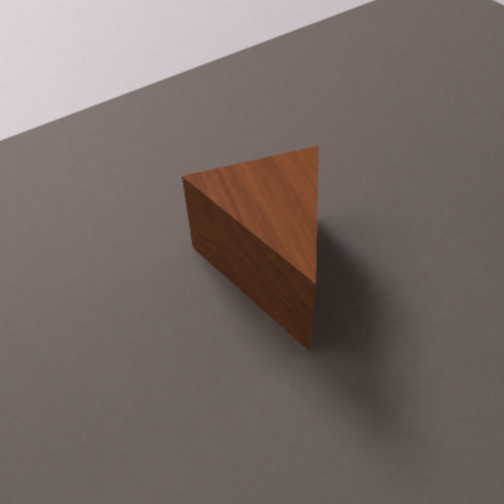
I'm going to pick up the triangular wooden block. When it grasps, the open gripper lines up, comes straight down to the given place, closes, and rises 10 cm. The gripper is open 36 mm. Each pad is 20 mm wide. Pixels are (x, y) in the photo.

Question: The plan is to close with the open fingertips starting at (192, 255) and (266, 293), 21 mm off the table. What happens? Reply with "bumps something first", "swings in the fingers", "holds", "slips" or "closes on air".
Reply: bumps something first
